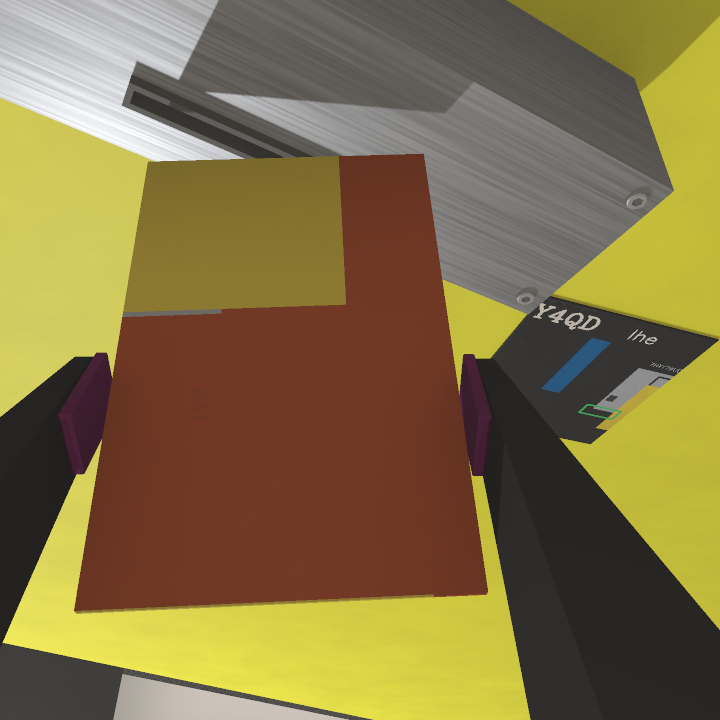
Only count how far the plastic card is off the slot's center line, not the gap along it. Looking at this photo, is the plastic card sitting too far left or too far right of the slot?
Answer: It's sitting too far right.

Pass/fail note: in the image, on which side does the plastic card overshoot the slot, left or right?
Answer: Right

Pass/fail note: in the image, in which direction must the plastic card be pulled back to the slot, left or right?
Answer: Left

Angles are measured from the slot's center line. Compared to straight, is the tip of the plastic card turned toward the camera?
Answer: Yes

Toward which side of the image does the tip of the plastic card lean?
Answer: Left

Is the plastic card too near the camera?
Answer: Yes

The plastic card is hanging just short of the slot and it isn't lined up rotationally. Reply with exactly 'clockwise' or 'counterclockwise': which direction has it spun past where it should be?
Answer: counterclockwise
